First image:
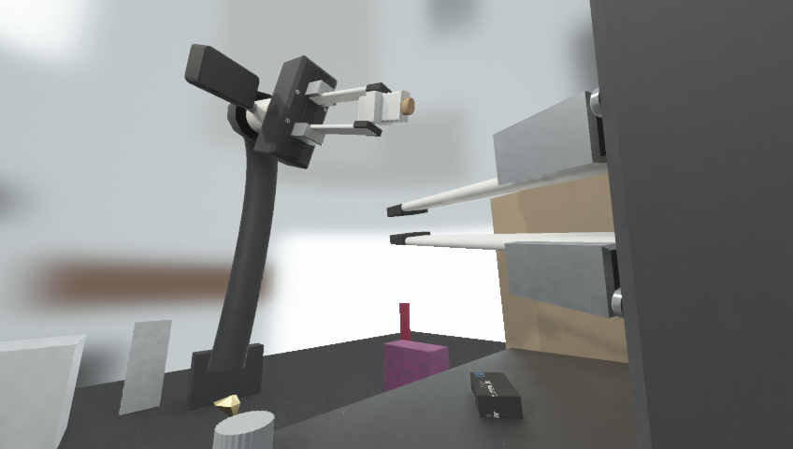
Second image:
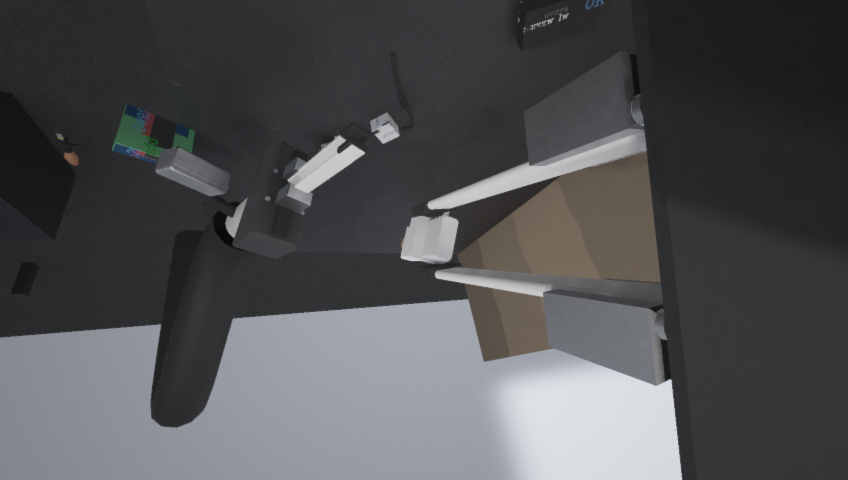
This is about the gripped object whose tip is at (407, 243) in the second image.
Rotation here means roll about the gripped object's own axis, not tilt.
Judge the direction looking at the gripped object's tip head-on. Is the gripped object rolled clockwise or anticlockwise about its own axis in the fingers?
anticlockwise
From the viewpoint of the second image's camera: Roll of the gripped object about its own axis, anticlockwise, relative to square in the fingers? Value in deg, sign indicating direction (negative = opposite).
-20
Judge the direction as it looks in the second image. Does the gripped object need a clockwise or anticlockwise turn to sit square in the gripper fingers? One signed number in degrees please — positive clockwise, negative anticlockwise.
-20
